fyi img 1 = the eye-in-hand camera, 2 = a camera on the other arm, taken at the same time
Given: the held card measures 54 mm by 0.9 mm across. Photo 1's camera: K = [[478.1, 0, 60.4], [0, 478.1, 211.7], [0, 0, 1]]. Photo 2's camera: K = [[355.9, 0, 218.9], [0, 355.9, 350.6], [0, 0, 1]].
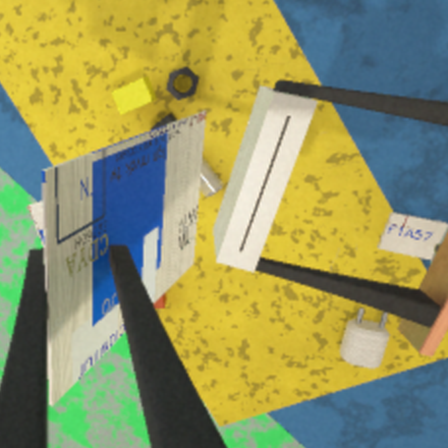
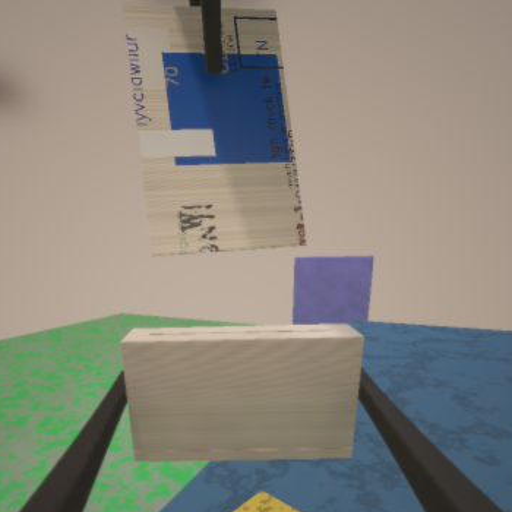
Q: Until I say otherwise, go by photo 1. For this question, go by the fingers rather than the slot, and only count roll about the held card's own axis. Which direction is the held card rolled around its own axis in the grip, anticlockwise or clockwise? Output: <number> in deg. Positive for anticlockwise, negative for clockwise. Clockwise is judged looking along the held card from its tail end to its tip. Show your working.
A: Across its tip, its midline runs from (192, 259) to (204, 115)
Square in the fingers, that would run from (194, 259) to (202, 115)
So it's rolled about 2° clockwise
Answer: -2
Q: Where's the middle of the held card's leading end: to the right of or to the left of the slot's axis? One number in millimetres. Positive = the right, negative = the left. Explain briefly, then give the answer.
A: Tip at (198, 191), slot at (263, 187)
Gap along the axis ≈ 22.4 mm
Pushed straight in, it lands at (198, 176)
Its miss has a component of 66.4 px to the left
Scale that way ≈ 2.78 px/mm
Offset = 66.4 / 2.78 = 23.9 mm
Answer: -23.9
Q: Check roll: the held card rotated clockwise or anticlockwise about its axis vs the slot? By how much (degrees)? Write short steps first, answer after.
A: Across its tip, its midline runs from (192, 259) to (204, 115)
Matched to the slot, that would run from (179, 254) to (220, 118)
So it's rolled about 11° anticlockwise
Answer: anticlockwise, 11 deg
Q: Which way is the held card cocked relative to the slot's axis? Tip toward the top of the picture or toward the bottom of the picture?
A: up
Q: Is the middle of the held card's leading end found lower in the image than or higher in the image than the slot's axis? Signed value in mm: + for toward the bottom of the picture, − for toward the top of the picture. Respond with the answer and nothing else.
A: -3.0
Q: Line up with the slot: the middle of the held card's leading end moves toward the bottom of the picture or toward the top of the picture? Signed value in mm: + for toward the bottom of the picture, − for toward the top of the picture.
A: 3.0
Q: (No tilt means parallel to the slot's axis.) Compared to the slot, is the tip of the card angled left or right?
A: Right.
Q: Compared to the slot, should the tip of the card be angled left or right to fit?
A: Left.
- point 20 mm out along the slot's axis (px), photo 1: (271, 202)
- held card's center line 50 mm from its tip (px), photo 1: (129, 240)
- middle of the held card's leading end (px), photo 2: (231, 250)
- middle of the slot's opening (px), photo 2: (240, 332)
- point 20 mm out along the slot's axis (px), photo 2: (239, 263)
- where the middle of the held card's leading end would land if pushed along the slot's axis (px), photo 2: (232, 314)
